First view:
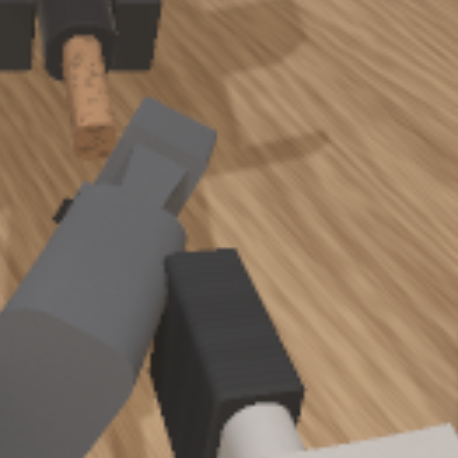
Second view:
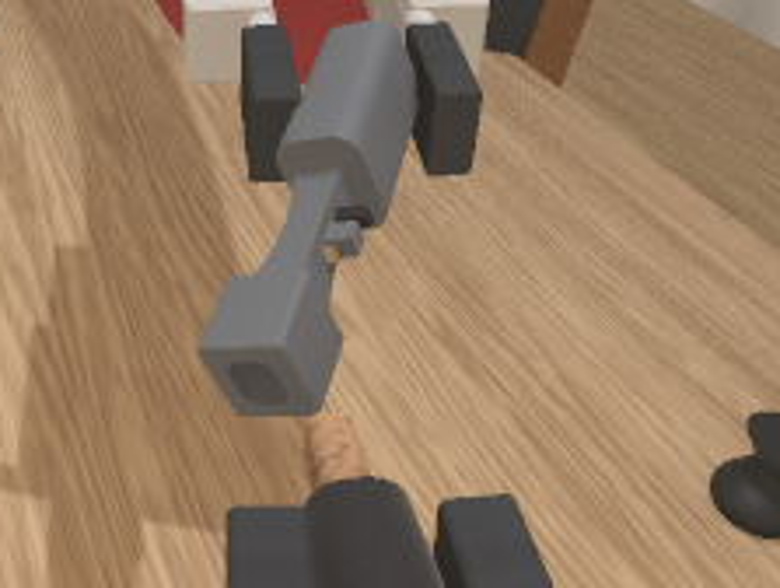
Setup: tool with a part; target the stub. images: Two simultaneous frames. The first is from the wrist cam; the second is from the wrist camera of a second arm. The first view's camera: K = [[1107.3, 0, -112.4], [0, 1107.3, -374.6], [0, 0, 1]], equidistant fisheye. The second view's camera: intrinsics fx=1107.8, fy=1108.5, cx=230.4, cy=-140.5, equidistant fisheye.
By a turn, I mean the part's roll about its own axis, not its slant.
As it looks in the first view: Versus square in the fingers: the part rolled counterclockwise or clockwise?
clockwise
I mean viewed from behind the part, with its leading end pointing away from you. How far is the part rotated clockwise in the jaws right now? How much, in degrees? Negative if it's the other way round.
25.5
